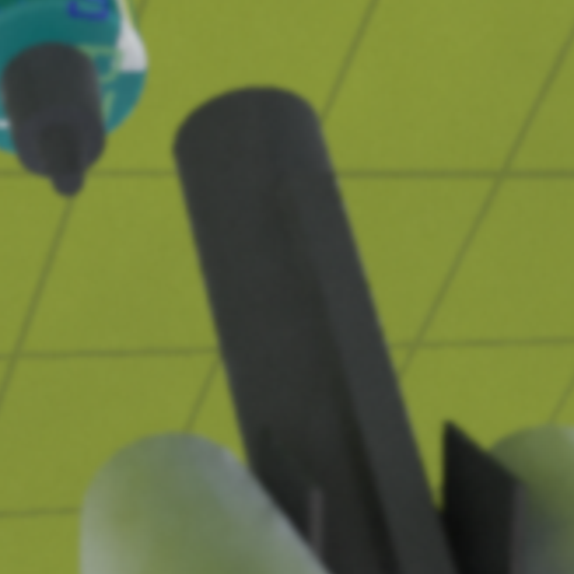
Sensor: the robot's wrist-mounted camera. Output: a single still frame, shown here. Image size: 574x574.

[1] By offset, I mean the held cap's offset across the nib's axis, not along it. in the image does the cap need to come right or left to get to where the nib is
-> left
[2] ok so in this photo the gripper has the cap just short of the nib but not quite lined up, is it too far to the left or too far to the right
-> too far to the right
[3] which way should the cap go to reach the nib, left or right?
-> left
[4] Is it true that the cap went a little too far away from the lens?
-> No
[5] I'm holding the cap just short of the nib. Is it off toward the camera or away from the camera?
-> It's off toward the camera.
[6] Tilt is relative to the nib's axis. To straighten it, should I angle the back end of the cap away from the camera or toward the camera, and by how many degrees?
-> Toward the camera, 6.9 degrees
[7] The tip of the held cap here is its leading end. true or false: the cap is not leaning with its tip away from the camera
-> true
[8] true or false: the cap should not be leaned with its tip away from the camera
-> false
